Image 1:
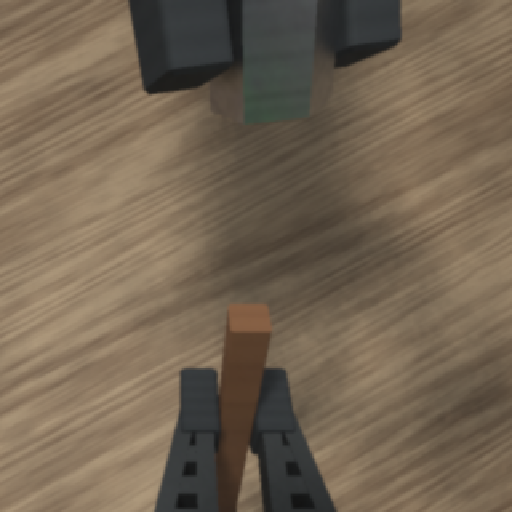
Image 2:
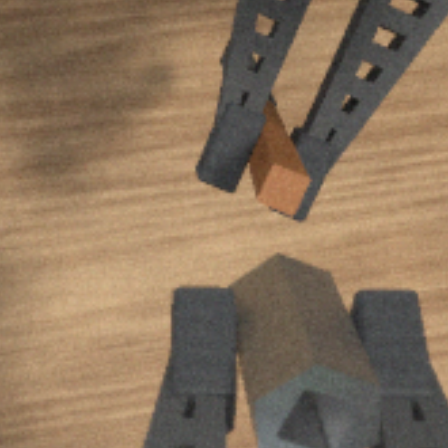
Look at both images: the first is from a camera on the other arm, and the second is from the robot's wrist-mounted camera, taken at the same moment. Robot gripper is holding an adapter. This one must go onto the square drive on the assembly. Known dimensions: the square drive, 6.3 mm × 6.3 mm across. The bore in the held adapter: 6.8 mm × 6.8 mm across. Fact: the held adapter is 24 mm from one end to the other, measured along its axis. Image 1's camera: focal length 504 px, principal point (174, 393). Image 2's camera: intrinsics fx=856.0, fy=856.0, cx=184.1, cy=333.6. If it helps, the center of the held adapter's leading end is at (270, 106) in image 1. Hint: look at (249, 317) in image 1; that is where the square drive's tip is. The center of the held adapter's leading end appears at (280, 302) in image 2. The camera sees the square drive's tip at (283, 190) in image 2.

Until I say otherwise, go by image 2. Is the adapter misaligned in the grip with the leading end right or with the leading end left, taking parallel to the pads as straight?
Left
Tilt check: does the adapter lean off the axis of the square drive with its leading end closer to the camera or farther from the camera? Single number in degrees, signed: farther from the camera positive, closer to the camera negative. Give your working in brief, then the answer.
If it were straight, the adapter would be seen about 24° from end-on
It's seen about 32° from end-on
Its back end leans 32 - 24 = 8° farther from the camera, so its leading end points closer to the camera
So: -8
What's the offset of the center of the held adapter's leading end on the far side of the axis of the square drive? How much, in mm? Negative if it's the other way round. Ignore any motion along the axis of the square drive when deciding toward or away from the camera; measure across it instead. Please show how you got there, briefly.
Image 2: leading end at (280, 302), square drive at (283, 190)
Image 1: leading end at (270, 106), square drive at (249, 317)
Let g be the gap along the axis, d the offset away from image 2's camera, and s the offset to the right in image 2
s ≈ -4.8 mm
In image 2 it looks 13.0 mm out along the axis: 0.29 g + 0.95 d + 0.06 s = 13.0
In image 1 it looks 25.6 mm out along the axis: 0.76 g + 0.4 d - 0.52 s = 25.6
Solving: g = 27.4 mm, d = 5.6 mm
So: 5.6
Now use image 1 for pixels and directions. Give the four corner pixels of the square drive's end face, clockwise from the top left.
(227, 304), (267, 304), (272, 331), (230, 331)
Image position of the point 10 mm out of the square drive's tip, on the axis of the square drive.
(257, 263)
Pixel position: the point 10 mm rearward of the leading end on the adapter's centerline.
(272, 5)
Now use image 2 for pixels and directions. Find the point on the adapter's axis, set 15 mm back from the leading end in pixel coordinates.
(302, 371)
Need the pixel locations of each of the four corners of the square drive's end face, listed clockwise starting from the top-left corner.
(273, 163), (311, 179), (293, 216), (255, 201)
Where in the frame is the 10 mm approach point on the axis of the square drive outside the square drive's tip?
(290, 209)
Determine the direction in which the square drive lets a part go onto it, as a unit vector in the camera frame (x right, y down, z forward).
[0.00, -0.43, 0.90]
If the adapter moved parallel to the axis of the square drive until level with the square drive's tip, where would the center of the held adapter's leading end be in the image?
(263, 232)
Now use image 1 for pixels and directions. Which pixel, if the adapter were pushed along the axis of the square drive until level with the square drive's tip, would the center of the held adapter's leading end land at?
(245, 288)
